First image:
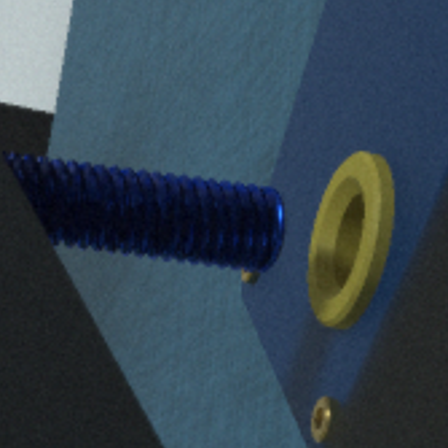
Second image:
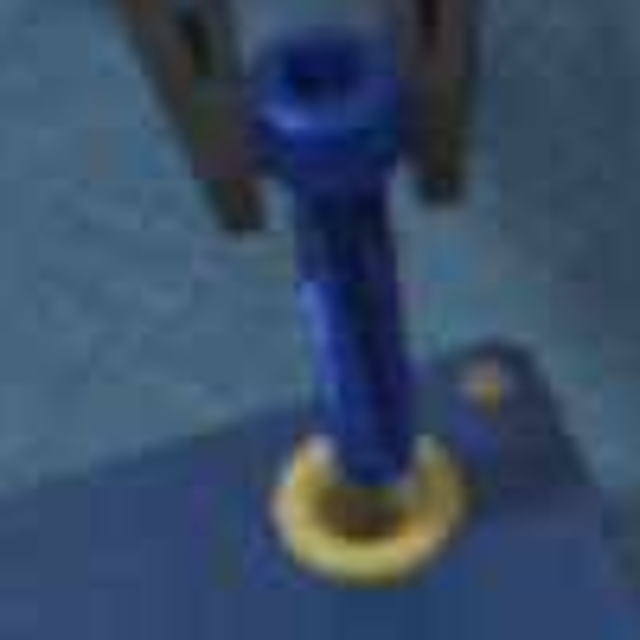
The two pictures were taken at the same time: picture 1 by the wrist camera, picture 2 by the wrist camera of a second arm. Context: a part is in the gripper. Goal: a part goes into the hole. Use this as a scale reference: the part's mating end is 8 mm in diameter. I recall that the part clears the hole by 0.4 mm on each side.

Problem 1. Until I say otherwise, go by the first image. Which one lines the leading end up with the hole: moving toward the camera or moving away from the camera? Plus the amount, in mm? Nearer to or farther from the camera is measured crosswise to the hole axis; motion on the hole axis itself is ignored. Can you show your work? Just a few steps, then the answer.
The first image: leading end at (268, 230), hole at (338, 237)
The second image: leading end at (375, 457), hole at (368, 494)
Let g be the gap along the axis, d the offset away from the first image's camera, and s the offset downward in the first image
s ≈ 0.6 mm
In the first image it looks 5.9 mm out along the axis: 0.95 g + 0.32 d = 5.9
In the second image it looks 3.1 mm out along the axis: 0.58 g - 0.7 d + 0.41 s = 3.1
Solving: g = 5.9 mm, d = 0.8 mm
Answer: 0.8 mm toward
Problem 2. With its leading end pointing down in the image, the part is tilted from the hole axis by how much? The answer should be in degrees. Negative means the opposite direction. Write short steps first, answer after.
Leading end at (268, 230)
20 mm back along its center line: (51, 201)
If it were straight, that would be at (49, 184)
The difference has a component of 16.4 px down in the image
At about 11.24 px/mm, that's 16.4 / 11.24 = 1.5 mm
Its rear end leans asin(1.5 / 20) = 4° that way, so its leading end points up in the image
Answer: -4
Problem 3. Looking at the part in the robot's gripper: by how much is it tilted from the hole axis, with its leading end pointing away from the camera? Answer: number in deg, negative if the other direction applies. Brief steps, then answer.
If it were straight, the part would be seen about 74° from end-on
It's seen about 67° from end-on
Its rear end leans 74 - 67 = 7° toward the camera, so its leading end points away from the camera
Answer: 7
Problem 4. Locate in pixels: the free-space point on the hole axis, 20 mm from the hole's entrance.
(117, 191)
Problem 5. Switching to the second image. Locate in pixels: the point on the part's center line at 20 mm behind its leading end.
(351, 287)
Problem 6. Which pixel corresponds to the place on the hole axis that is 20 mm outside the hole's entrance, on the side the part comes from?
(348, 355)
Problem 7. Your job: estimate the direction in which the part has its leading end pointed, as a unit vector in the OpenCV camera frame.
[0.04, 0.71, 0.71]
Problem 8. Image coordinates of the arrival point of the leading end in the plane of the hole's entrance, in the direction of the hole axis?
(380, 497)
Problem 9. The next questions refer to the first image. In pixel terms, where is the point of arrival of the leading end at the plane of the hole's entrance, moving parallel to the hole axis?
(333, 244)
